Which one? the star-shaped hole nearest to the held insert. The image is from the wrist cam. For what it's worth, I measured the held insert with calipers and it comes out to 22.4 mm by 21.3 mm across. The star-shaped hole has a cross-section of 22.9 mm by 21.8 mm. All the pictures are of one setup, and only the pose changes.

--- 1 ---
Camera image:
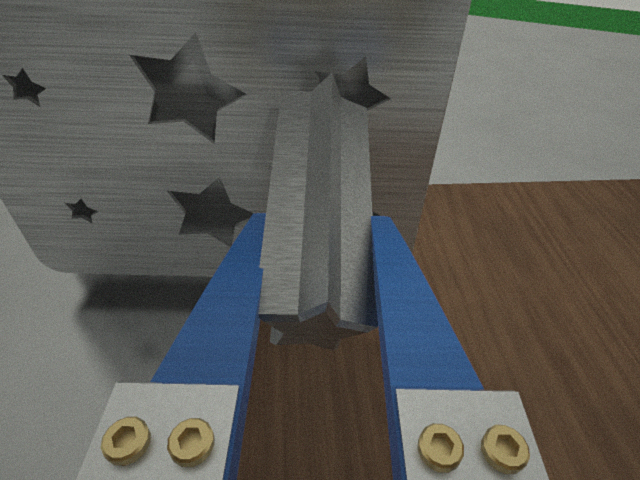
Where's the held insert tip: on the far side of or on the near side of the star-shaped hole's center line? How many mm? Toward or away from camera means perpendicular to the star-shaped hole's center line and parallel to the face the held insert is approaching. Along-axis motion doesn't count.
near side, 1.5 mm
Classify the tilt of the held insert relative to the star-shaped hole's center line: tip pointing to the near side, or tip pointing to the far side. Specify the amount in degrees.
near side, 14°
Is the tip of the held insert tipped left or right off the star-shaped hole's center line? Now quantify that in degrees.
right, 1°
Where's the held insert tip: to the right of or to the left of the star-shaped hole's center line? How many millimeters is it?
left, 7.4 mm

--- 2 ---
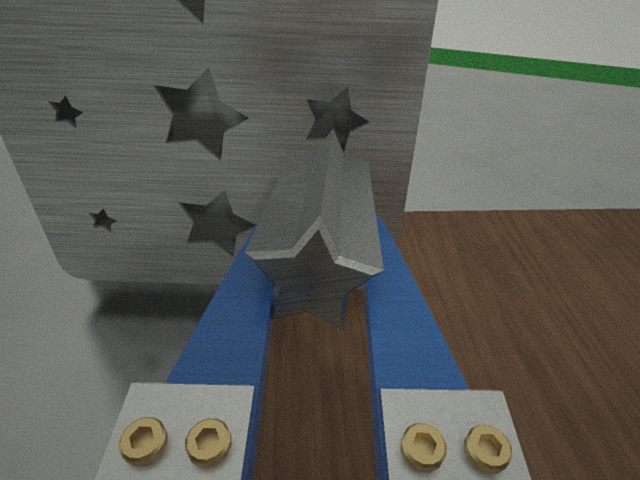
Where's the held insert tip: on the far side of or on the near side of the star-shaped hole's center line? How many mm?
far side, 4.7 mm
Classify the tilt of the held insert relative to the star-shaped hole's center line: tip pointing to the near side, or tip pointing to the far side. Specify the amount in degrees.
far side, 9°
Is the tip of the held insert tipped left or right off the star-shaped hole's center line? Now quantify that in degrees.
right, 2°
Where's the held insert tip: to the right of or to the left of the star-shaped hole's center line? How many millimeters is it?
left, 1.6 mm

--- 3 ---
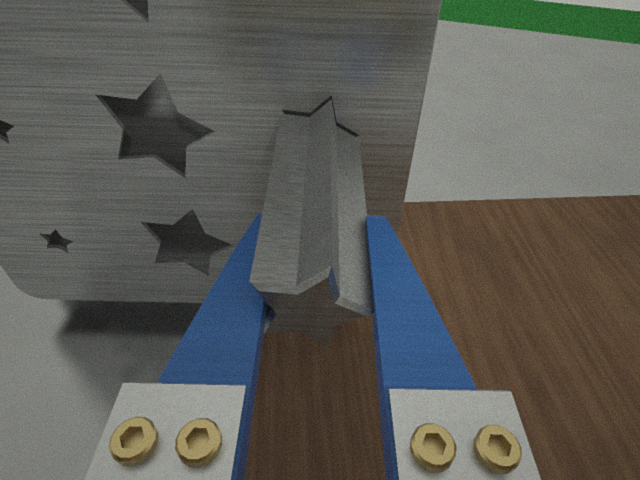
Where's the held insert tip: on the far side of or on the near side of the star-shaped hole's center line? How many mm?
0.0 mm
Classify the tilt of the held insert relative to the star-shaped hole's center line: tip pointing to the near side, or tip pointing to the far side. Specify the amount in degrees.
0°
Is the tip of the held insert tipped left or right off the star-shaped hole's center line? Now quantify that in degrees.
0°
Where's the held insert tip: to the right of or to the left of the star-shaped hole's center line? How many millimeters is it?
0.0 mm

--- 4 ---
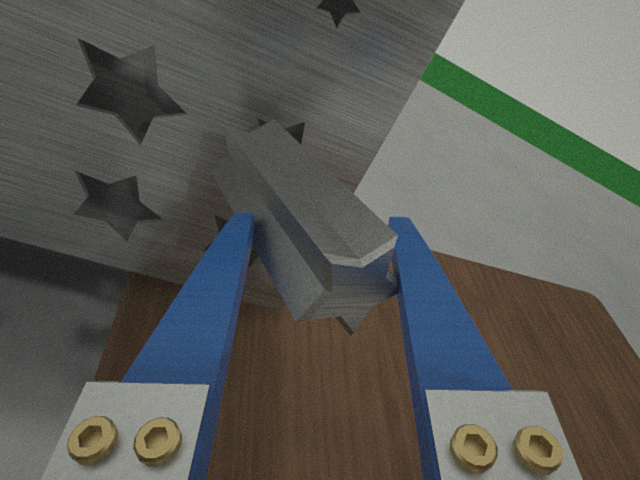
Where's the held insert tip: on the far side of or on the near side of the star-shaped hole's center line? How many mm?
near side, 3.2 mm
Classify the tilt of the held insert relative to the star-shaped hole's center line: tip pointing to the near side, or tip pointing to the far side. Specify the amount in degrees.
far side, 14°
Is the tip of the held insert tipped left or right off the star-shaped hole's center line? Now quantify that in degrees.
left, 23°
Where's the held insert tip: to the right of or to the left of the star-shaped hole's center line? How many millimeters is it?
left, 8.4 mm

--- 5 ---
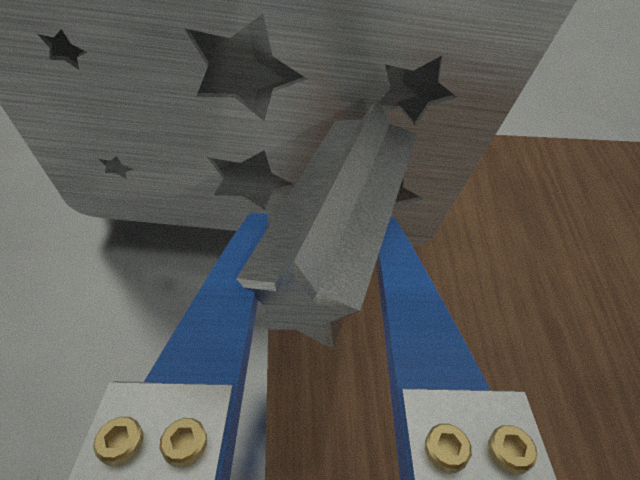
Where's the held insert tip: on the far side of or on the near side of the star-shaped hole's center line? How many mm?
far side, 6.6 mm
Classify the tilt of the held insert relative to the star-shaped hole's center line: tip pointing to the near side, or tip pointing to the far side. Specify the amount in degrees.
far side, 16°
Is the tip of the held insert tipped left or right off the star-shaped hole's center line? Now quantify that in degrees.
right, 13°
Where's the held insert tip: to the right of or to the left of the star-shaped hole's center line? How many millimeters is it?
left, 11.3 mm

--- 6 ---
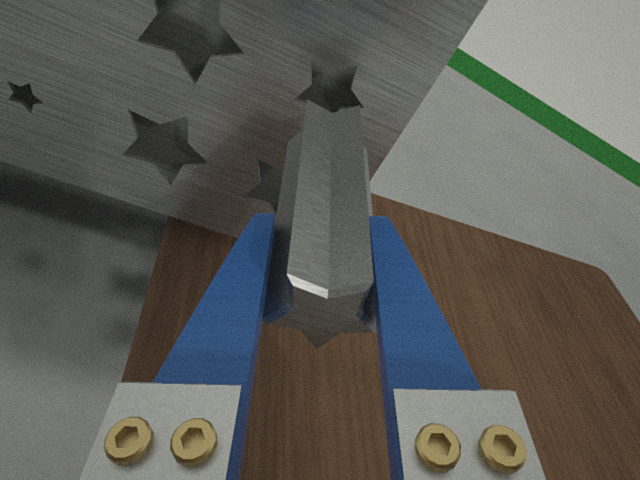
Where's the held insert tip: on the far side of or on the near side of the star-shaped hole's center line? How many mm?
0.0 mm
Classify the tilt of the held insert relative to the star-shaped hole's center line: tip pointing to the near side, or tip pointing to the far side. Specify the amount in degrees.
0°
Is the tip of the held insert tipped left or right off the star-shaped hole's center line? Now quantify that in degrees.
0°
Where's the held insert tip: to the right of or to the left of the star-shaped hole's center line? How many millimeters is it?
0.0 mm

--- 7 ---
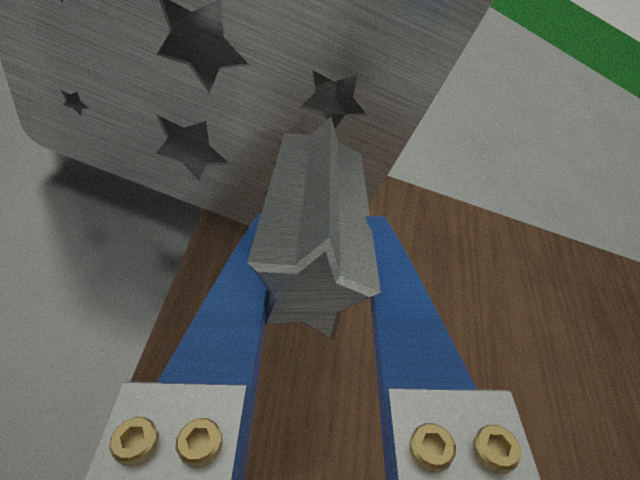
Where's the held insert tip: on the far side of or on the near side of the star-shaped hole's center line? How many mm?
far side, 1.8 mm
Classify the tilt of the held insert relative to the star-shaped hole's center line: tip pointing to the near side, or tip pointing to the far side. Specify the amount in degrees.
far side, 18°
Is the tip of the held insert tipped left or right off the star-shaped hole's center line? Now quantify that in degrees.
left, 6°
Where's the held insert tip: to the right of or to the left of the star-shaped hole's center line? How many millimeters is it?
right, 1.7 mm

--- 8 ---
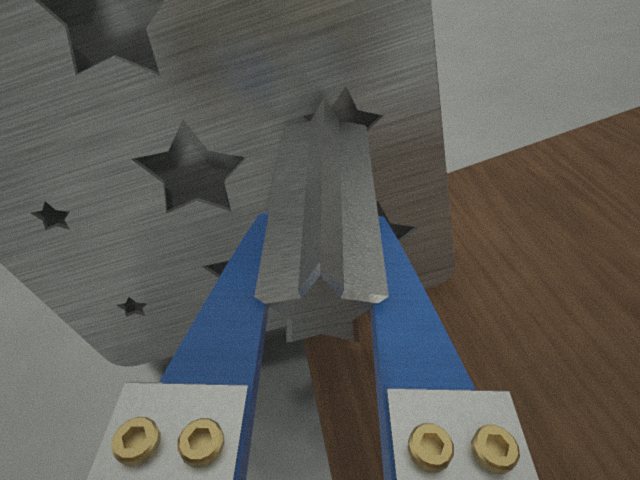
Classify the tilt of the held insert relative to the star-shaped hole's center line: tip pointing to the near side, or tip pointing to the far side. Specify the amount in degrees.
0°
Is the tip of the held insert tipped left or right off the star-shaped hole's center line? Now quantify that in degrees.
right, 7°
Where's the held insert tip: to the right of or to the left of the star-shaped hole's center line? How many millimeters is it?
left, 5.3 mm
